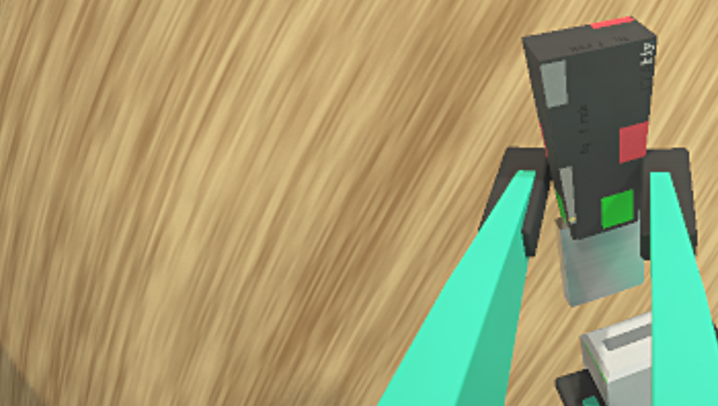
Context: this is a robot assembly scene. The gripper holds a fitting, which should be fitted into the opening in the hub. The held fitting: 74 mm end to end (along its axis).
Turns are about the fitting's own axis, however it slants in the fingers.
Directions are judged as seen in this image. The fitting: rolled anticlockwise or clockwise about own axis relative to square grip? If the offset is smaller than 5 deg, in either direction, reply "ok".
Anticlockwise
